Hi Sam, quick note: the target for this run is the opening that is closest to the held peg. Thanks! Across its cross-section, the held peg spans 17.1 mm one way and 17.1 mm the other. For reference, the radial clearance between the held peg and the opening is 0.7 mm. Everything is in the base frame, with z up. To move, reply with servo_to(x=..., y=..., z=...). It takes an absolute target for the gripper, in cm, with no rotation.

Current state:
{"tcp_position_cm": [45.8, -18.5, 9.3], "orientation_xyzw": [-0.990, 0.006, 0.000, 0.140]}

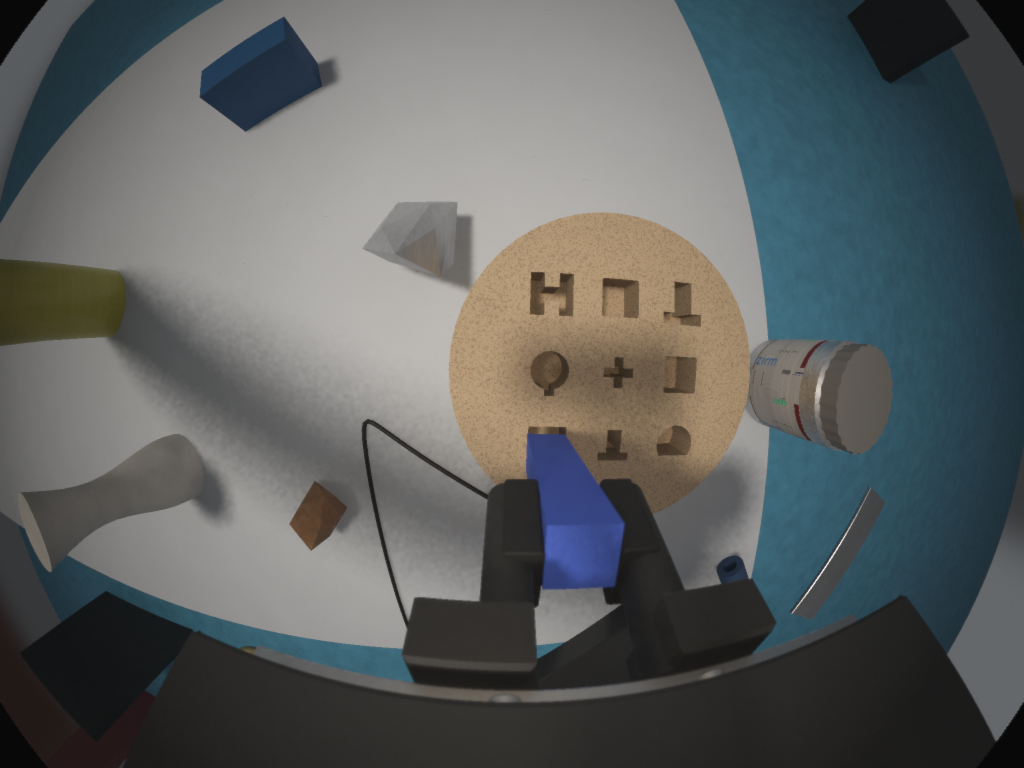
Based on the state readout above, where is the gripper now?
[45.8, -18.5, 9.3]
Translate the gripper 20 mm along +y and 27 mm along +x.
servo_to(x=48.5, y=-16.5, z=9.3)
